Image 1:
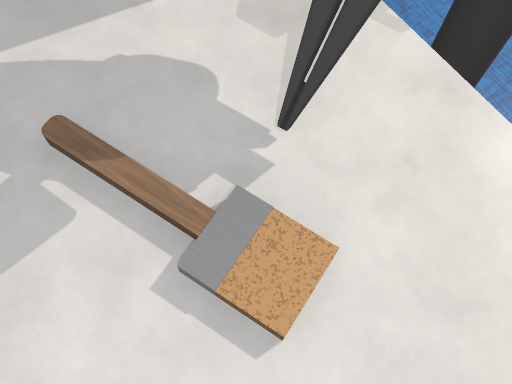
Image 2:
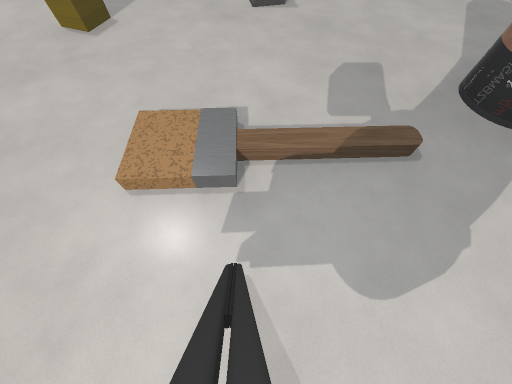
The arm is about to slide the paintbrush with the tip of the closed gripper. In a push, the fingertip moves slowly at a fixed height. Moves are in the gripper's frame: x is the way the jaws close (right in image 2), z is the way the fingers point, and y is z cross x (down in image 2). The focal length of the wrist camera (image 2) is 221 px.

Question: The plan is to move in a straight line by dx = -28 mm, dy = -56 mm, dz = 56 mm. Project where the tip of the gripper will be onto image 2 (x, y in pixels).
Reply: (192, 148)

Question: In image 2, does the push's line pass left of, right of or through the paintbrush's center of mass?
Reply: Left of it

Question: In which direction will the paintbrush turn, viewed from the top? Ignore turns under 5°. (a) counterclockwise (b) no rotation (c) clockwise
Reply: c

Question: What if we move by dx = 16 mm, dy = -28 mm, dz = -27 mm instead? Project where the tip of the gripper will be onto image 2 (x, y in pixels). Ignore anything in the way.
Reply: (270, 239)

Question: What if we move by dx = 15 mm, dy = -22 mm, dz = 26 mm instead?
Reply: (260, 208)

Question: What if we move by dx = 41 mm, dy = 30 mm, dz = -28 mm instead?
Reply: (336, 369)
